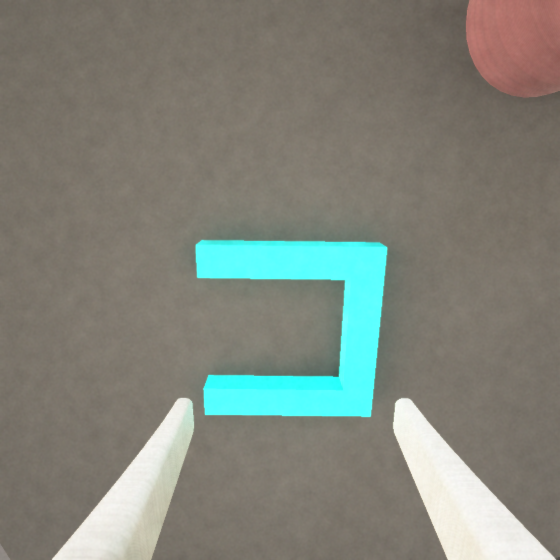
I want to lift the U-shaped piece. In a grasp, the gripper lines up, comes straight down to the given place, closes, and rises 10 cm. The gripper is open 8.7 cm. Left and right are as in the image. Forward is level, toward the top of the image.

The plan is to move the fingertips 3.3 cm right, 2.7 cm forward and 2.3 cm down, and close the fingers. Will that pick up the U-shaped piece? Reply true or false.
false

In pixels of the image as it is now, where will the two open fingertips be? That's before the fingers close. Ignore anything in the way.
(270, 335) and (454, 335)

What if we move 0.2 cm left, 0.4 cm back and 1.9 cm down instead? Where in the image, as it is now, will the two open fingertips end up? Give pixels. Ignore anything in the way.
(199, 395) and (377, 396)

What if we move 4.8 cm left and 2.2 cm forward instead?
(74, 368) and (284, 369)

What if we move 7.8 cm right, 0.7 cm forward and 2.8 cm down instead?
(360, 367) and (534, 367)

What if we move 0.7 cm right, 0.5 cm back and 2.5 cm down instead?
(219, 390) and (391, 391)

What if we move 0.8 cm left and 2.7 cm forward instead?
(169, 357) and (380, 358)

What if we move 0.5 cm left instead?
(182, 414) and (383, 414)

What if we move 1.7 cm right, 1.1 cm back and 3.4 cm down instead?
(242, 391) and (404, 391)
